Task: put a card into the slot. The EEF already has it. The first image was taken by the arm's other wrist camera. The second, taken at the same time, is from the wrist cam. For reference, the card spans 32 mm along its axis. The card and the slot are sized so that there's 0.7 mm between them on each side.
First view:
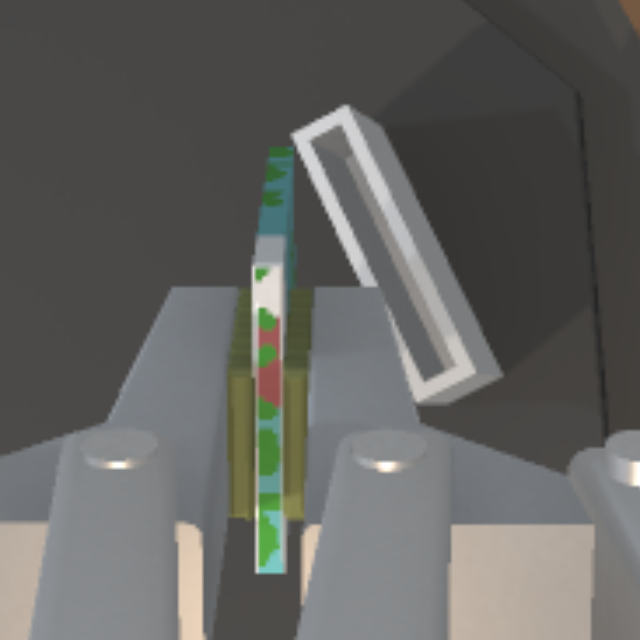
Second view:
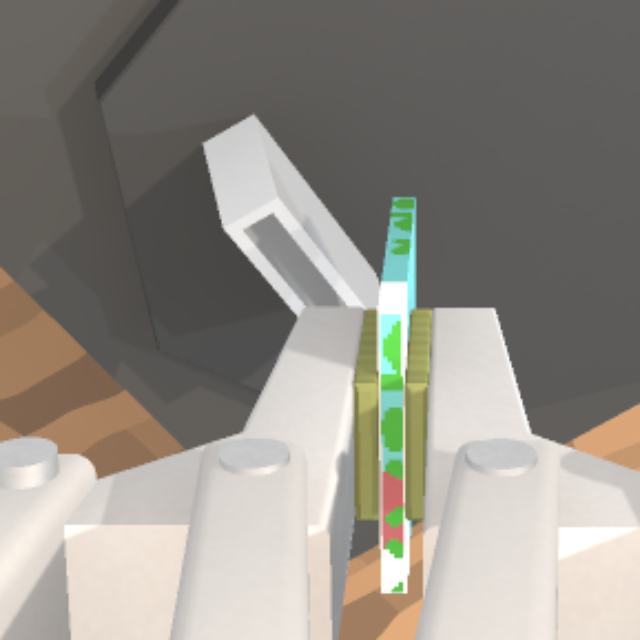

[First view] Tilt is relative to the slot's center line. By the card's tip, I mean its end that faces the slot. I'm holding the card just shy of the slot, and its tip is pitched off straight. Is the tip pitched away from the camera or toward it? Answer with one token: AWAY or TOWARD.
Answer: AWAY

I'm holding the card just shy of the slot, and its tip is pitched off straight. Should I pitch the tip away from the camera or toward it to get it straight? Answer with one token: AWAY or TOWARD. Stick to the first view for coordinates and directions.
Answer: TOWARD

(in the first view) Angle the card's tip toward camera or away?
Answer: toward

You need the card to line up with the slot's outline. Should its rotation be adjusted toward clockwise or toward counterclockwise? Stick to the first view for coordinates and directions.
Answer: It should be adjusted toward counterclockwise.

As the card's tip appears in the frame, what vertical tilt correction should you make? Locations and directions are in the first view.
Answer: Tip tilted down

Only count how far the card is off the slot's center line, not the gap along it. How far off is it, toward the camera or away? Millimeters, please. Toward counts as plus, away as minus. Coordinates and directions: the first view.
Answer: -6 mm

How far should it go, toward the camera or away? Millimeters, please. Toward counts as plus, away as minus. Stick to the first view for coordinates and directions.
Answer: +6 mm

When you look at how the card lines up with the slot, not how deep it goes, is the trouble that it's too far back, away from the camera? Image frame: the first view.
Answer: Yes

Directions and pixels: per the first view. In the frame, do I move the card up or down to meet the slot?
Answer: up
